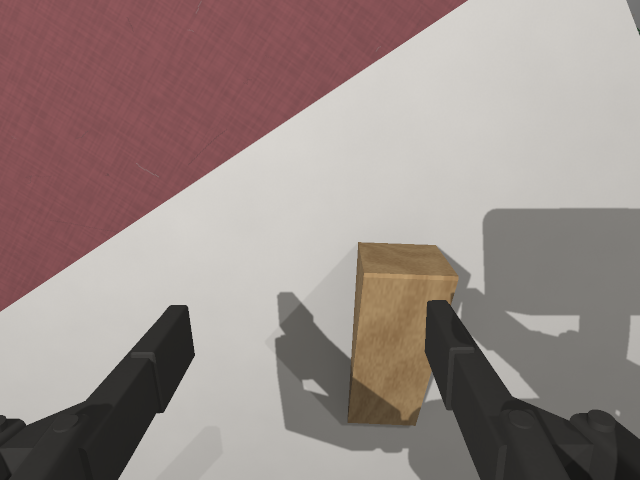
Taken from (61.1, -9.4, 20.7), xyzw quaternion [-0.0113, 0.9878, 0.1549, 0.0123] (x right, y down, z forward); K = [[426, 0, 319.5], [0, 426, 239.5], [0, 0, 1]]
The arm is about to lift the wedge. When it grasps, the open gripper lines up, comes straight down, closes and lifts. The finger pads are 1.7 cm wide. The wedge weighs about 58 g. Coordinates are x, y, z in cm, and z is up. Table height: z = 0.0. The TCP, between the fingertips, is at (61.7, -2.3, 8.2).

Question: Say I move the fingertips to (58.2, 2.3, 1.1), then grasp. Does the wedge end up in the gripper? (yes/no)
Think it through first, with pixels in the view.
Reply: Open fingertips: (307, 342) and (455, 340)
Their height above the table: 1.1 cm
Way in: clear.
The fingers overlap it by 1.6 cm from their tips.
Width at the pads: 4.0 cm
Once gripped, the pads press on it head-on.
Weight: about 58 g
Center of mass: (394, 325), 1.0 cm horizontally from the middle of where it's gripped
The pads can hold that.
Answer: yes
